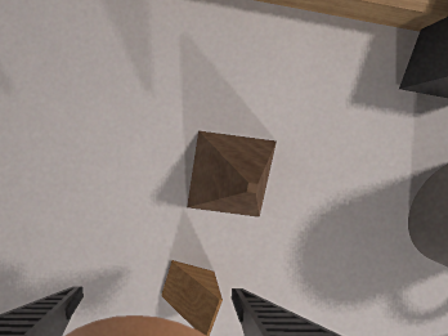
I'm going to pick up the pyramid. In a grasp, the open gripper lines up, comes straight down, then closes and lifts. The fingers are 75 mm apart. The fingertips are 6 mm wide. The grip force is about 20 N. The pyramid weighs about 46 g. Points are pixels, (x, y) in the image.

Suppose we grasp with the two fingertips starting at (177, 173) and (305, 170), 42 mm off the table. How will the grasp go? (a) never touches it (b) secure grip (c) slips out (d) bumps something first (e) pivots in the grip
b
